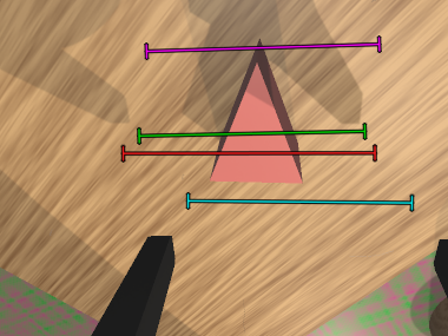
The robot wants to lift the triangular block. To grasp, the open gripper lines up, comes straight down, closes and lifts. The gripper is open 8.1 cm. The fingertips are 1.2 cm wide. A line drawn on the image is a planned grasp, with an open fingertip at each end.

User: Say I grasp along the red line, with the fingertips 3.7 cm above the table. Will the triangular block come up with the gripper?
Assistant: No
